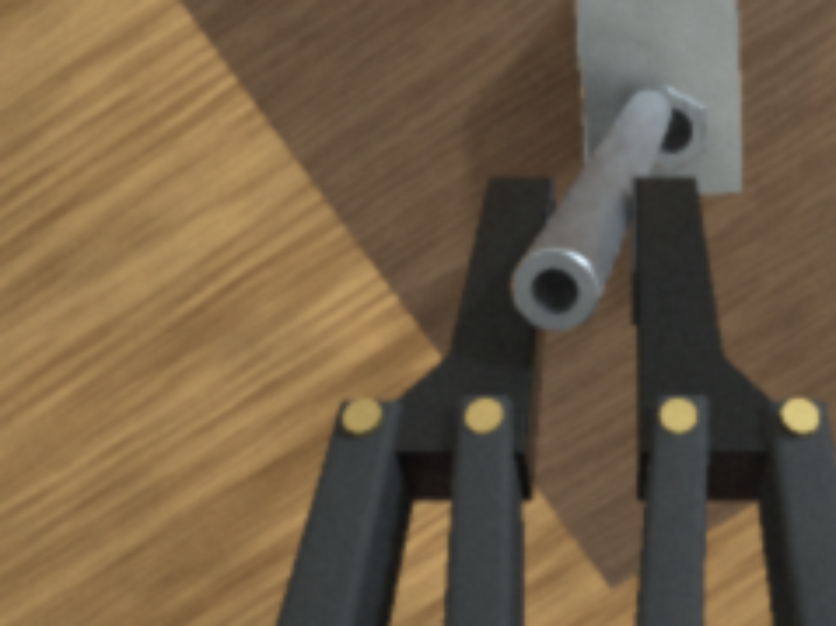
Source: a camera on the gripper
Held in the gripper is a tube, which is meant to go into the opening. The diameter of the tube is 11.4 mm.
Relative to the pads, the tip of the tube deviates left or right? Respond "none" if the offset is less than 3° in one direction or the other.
right
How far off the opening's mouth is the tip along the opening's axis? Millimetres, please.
Can't tell exactly from nearly end-on: roughly 0 to 14 mm. A side view would help.
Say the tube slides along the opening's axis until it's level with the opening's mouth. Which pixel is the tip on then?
[647, 110]
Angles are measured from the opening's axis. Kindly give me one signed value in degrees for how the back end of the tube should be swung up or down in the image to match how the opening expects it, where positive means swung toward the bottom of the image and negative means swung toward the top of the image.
-3°
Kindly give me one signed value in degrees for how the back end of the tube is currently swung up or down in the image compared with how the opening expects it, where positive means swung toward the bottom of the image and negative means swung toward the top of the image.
+3°
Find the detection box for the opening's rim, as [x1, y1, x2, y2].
[646, 108, 692, 153]
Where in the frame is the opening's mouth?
[669, 131]
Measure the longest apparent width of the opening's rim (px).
46 px
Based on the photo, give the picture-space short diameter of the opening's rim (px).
45 px
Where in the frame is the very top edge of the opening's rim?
[670, 108]
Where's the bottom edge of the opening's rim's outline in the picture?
[669, 154]
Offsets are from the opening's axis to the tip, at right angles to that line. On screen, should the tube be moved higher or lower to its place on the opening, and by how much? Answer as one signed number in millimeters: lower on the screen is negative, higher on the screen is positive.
-5.3 mm
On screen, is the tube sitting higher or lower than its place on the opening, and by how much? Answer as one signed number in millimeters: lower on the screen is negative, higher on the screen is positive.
+5.3 mm
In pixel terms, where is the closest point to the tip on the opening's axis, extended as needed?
[671, 133]
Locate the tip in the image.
[648, 112]
